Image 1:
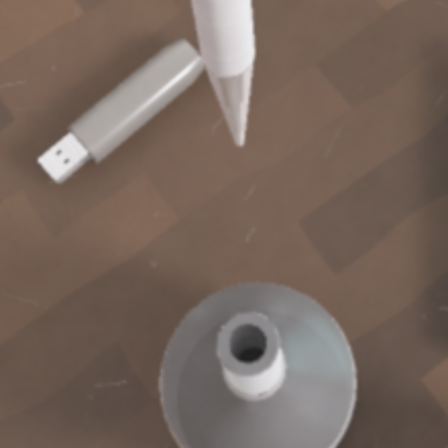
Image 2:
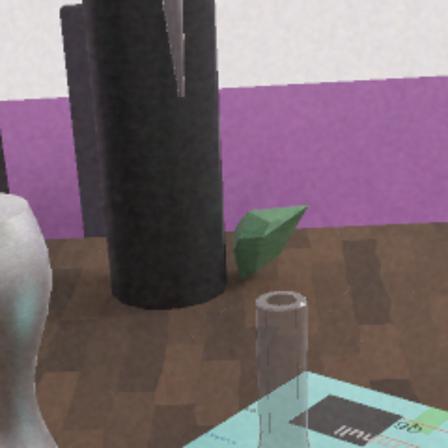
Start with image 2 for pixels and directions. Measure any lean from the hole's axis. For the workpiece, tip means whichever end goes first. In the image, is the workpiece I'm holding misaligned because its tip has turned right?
Yes
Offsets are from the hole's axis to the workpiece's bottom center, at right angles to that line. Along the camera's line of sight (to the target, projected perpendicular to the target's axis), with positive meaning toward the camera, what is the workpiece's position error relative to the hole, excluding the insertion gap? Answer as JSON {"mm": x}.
{"mm": -14.7}
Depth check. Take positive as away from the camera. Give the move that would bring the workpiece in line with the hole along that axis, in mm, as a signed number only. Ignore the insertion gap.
-14.7
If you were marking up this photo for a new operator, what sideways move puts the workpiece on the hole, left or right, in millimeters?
Right, 19.9 mm
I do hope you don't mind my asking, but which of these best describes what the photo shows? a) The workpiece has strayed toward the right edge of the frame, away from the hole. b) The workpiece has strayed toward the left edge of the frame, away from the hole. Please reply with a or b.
b
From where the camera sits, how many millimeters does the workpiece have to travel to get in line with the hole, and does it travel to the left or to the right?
19.9 mm, to the right
